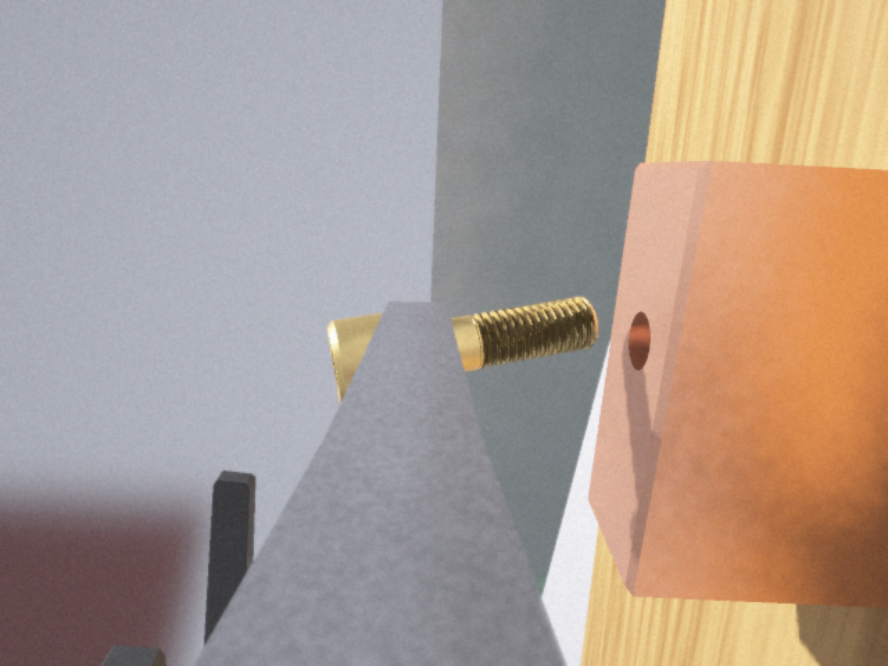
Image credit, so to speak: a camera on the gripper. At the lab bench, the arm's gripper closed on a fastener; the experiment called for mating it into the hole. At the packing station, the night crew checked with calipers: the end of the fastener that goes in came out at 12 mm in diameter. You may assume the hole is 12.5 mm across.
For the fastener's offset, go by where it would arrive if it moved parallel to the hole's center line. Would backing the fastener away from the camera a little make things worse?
Yes
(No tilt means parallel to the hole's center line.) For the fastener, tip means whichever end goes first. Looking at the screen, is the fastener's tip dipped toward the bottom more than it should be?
No
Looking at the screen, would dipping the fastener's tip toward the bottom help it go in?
Yes
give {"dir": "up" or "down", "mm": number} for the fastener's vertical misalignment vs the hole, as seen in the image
{"dir": "up", "mm": 3.5}
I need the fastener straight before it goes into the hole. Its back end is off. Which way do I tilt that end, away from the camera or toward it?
Away from the camera.
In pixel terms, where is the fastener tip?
x=584, y=322
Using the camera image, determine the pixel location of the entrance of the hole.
x=639, y=340
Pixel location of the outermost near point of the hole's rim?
x=650, y=342
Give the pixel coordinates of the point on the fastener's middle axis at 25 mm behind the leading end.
x=479, y=341
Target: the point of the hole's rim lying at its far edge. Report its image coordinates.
x=628, y=340
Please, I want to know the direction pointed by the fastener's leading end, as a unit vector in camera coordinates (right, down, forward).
[0.96, -0.17, 0.23]
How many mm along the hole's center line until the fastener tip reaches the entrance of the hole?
10.0 mm
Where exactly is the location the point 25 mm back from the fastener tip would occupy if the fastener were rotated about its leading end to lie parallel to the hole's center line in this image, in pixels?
x=472, y=316
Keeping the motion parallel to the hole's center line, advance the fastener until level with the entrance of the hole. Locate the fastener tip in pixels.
x=629, y=324
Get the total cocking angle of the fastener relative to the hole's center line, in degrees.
18
